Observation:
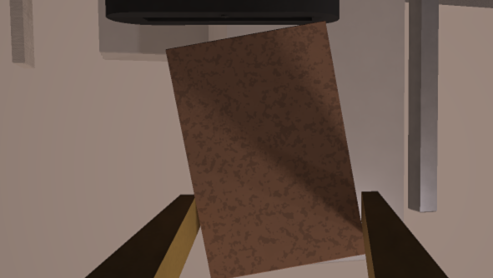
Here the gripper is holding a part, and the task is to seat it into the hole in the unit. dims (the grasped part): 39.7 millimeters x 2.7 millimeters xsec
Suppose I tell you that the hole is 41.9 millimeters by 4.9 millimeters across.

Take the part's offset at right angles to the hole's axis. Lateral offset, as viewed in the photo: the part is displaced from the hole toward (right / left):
Right

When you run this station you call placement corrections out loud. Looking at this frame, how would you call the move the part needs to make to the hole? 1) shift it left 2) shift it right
1

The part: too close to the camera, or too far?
Too close

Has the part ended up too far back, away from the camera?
No

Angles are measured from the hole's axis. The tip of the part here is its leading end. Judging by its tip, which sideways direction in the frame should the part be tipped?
Right

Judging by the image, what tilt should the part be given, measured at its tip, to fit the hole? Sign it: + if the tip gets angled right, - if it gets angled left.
9.9°

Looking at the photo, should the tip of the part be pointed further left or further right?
It should be pointed further right.
